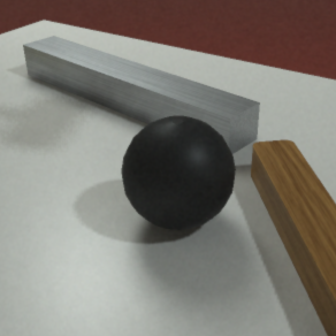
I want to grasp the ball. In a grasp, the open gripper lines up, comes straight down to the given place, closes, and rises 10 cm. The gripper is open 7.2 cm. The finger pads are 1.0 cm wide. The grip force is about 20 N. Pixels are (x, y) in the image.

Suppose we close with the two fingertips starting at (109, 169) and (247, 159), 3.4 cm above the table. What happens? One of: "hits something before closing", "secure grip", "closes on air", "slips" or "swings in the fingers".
secure grip
